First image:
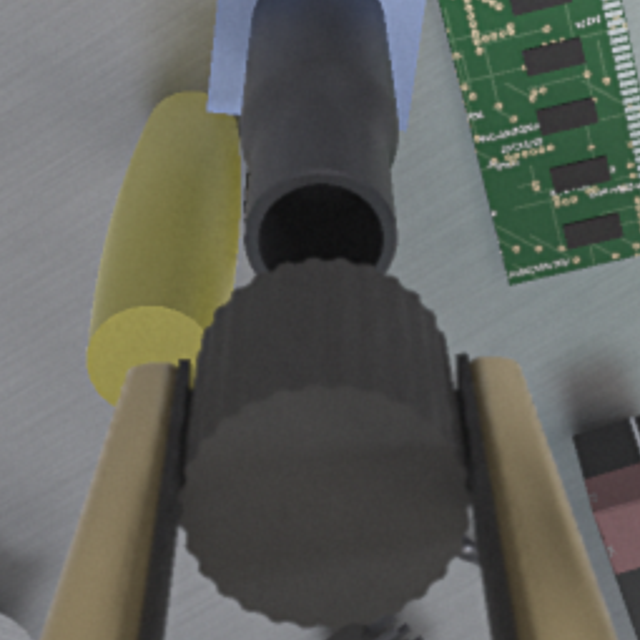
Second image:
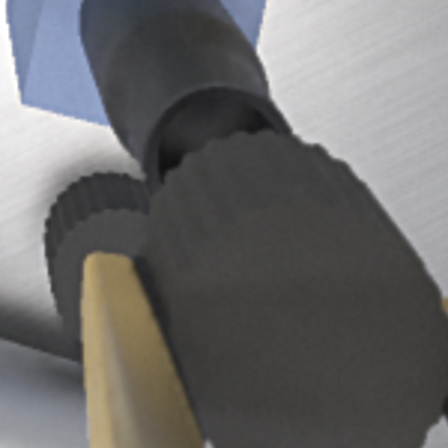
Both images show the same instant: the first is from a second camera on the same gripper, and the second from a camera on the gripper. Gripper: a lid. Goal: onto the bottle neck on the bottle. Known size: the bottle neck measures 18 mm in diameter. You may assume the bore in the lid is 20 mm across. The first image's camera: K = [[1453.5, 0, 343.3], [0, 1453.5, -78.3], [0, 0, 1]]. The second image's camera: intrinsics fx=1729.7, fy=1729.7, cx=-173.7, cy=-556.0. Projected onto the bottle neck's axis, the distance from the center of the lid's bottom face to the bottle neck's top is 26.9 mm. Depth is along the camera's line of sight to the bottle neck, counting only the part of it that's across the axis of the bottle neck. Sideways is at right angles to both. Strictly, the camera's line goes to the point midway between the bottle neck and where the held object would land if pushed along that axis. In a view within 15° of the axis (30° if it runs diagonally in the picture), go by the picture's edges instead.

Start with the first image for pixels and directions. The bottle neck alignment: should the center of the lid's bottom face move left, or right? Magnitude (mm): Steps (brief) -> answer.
Leading end at (323, 370), bottle neck at (320, 240)
Gap along the axis ≈ 26.9 mm
Pushed straight on, it lands at (321, 233)
Its miss has a component of 0.7 px right
Scale that way ≈ 8.59 px/mm
Offset = 0.7 / 8.59 = 0.1 mm
=> Left, 0.1 mm
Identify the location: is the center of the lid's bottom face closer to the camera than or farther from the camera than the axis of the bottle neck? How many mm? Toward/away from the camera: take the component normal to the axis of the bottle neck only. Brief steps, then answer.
The first image: leading end at (323, 370), bottle neck at (320, 240)
The second image: leading end at (265, 260), bottle neck at (222, 163)
Let g be the gap along the axis, d the offset away from the first image's camera, and s the offset to the right in the first image
s ≈ 0.1 mm
In the first image it looks 12.6 mm out along the axis: 0.5 g + 0.87 d = 12.6
In the second image it looks 9.5 mm out along the axis: 0.33 g - 0.79 d - 0.52 s = 9.5
Solving: g = 26.8 mm, d = -0.9 mm
=> Closer, 0.9 mm
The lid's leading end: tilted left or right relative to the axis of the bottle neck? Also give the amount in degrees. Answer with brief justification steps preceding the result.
Leading end at (323, 370)
20 mm back along its center line: (325, 509)
If it were straight, that would be at (325, 509)
The difference has a component of 0.3 px right
At about 11.68 px/mm, that's 0.3 / 11.68 = 0.0 mm
Its rear end leans asin(0.0 / 20) = 0° that way
=> 0 degrees
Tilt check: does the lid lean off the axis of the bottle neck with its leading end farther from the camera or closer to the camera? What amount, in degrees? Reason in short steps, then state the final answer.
Leading end at (323, 370)
20 mm back along its center line: (325, 509)
If it were straight, that would be at (325, 509)
The difference has a component of 0.3 px closer to the camera
At about 9.72 px/mm, that's 0.3 / 9.72 = 0.0 mm
Its rear end leans asin(0.0 / 20) = 0° that way
=> 0 degrees
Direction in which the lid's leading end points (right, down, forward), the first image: [-0.02, -0.30, 0.95]
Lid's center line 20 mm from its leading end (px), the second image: (308, 345)
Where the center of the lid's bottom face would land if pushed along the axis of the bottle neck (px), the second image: (220, 172)
